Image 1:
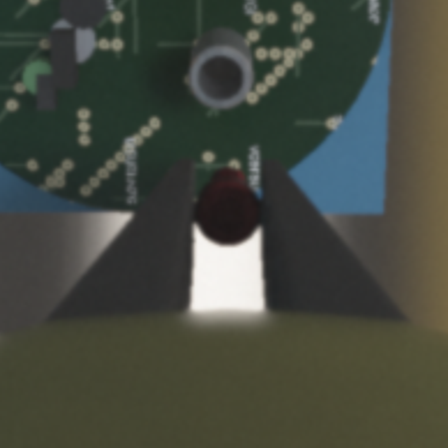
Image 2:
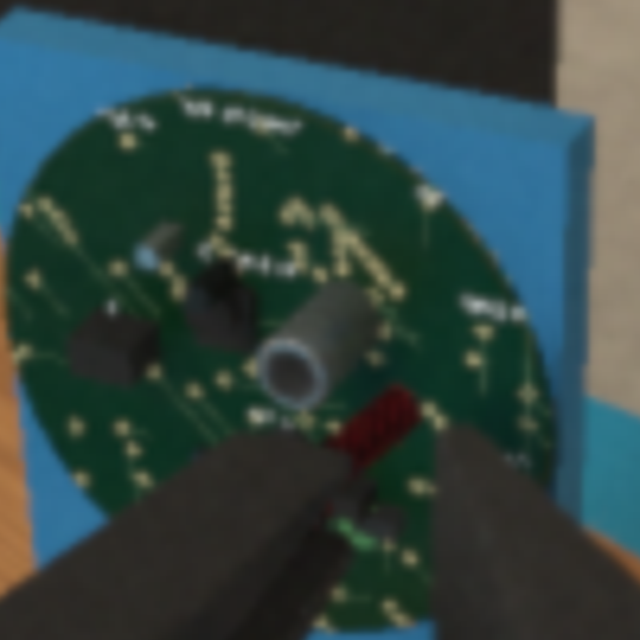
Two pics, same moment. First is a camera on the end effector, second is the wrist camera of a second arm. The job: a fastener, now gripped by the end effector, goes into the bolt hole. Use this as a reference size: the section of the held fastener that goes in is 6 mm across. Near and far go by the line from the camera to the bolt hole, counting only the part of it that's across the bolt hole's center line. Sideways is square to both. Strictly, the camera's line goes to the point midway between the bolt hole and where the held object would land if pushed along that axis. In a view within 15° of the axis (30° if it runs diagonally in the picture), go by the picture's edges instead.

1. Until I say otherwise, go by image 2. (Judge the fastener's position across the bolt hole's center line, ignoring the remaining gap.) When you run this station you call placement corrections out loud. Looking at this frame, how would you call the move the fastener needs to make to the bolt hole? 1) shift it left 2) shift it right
1
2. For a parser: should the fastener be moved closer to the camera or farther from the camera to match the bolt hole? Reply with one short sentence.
It should be moved farther from the camera.
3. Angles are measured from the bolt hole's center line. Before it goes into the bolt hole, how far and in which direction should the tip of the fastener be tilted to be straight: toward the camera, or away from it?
5° away from the camera
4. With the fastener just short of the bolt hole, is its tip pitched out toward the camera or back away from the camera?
Out toward the camera
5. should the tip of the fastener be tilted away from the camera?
yes
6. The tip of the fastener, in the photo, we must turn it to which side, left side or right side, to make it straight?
left
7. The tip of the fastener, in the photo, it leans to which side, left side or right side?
right
